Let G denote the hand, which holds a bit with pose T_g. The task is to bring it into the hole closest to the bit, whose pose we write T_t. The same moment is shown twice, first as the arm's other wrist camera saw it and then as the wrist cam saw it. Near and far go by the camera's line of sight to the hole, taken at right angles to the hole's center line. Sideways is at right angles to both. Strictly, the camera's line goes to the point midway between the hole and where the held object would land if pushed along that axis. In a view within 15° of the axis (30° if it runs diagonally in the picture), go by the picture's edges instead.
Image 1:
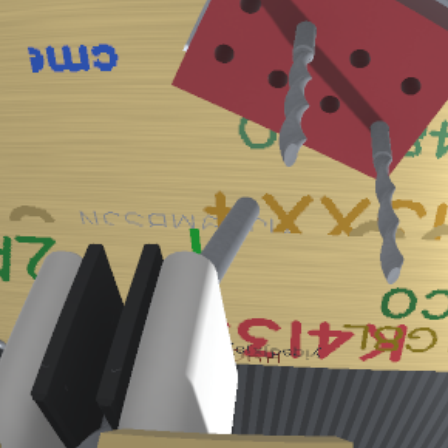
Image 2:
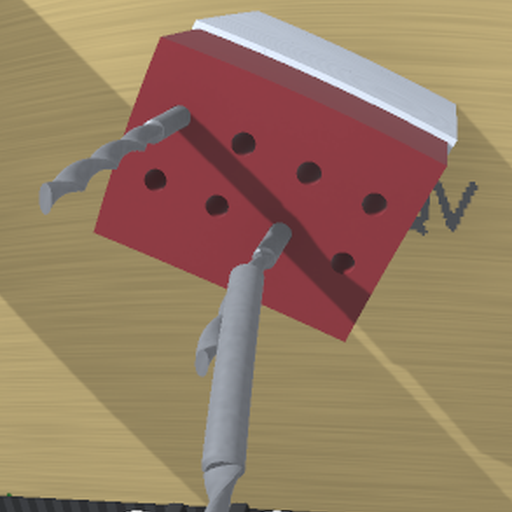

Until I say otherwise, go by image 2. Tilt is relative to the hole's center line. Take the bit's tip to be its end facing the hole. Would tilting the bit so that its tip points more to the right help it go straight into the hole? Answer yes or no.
yes
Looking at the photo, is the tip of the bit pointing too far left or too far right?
It's pointing too far left.
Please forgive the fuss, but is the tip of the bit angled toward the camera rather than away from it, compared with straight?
Yes
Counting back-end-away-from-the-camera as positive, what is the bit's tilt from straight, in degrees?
9 degrees
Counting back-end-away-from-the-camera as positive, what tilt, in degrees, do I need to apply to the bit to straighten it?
-9 degrees
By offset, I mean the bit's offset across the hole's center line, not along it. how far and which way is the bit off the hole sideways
0.9 mm right
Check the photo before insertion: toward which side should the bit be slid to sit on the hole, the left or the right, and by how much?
The left, 0.9 mm
